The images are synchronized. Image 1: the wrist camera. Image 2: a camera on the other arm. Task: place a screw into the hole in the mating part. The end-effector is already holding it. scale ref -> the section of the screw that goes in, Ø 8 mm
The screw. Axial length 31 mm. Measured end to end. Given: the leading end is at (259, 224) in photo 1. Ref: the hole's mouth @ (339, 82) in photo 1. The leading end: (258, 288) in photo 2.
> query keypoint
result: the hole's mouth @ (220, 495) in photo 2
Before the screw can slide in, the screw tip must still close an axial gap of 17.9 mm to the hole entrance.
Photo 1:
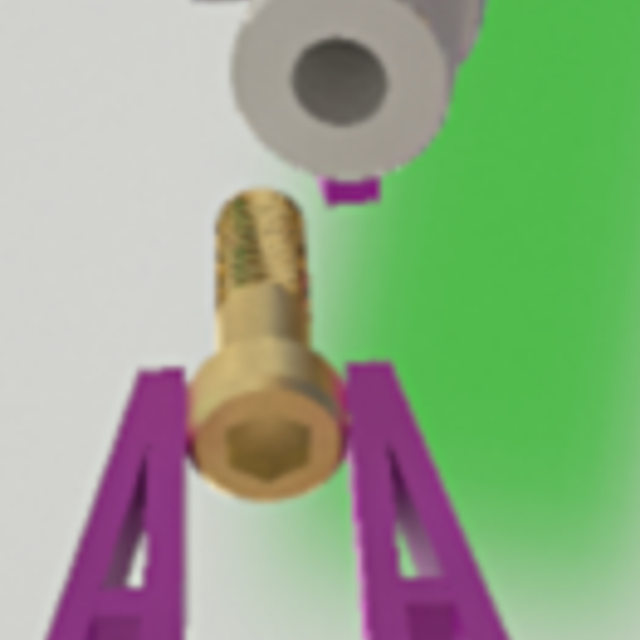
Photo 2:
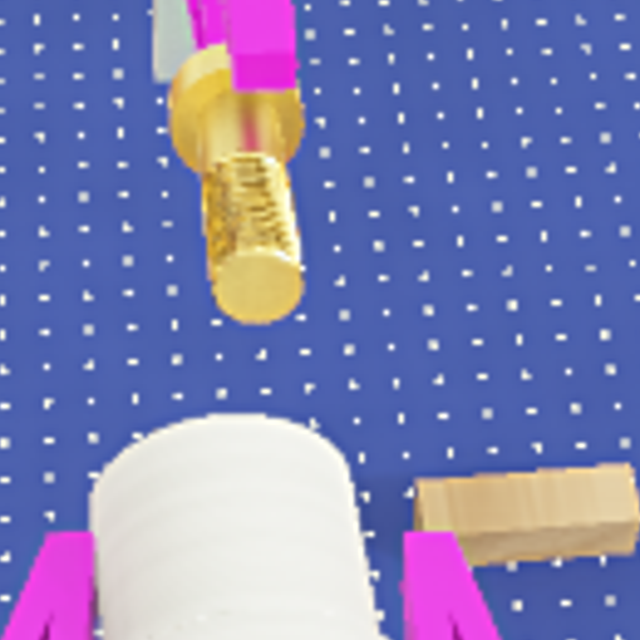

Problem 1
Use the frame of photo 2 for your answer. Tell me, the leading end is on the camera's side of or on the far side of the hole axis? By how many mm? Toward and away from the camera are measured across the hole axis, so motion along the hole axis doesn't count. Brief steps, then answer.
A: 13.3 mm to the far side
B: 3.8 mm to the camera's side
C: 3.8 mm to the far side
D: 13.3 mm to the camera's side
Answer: Photo 2: leading end at (258, 288), hole at (220, 495)
Photo 1: leading end at (259, 224), hole at (339, 82)
Let g be the gap along the axis, d the offset away from photo 2's camera, and s the offset to the right in photo 2
s ≈ 5.7 mm
In photo 2 it looks 16.6 mm out along the axis: 0.8 g - 0.6 d + 0.01 s = 16.6
In photo 1 it looks -2.9 mm across the axis (right is positive): 0.99 d + 0.15 s = -2.9
Solving: g = 17.8 mm, d = -3.8 mm
Final answer: B
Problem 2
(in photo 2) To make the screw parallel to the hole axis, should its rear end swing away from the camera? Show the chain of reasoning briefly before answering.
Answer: Leading end at (258, 288)
30 mm back along its center line: (233, 99)
If it were straight, that would be at (218, 49)
The difference has a component of 47.6 px away from the camera
At about 8.24 px/mm, that's 47.6 / 8.24 = 5.8 mm
Its rear end leans asin(5.8 / 30) = 11° that way, so its leading end points towards the camera
Final answer: No
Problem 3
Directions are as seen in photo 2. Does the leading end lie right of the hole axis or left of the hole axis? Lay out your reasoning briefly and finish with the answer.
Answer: Leading end at (258, 288), hole at (220, 495)
Gap along the axis ≈ 17.9 mm
Pushed straight in, it lands at (286, 456)
Its miss has a component of 71.7 px right
Scale that way ≈ 12.69 px/mm
Offset = 71.7 / 12.69 = 5.7 mm
Final answer: Right
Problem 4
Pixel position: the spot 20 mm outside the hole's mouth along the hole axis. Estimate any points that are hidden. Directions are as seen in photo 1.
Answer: (306, 187)
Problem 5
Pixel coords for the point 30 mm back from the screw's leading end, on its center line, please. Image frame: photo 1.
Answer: (267, 442)
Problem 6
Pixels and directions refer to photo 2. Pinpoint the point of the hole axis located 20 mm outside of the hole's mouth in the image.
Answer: (193, 310)
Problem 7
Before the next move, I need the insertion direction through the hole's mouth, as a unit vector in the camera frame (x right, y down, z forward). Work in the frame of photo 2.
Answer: [0.12, 0.80, -0.59]
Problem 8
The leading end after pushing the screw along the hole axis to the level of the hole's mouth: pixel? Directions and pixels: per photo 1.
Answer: (292, 129)
